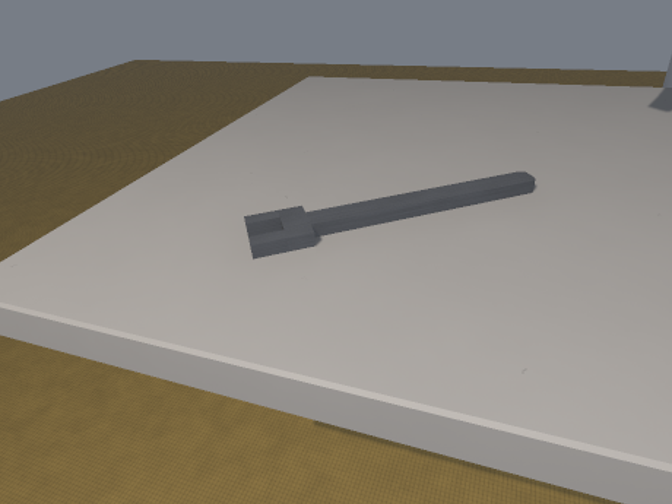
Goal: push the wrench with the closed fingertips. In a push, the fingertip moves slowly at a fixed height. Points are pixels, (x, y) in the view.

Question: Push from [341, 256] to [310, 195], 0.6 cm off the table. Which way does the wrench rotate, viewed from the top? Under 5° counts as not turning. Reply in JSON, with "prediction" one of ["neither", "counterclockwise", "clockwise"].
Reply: {"prediction": "clockwise"}

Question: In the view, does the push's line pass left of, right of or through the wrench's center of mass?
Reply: Left of it

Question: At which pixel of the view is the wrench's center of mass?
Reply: [386, 209]
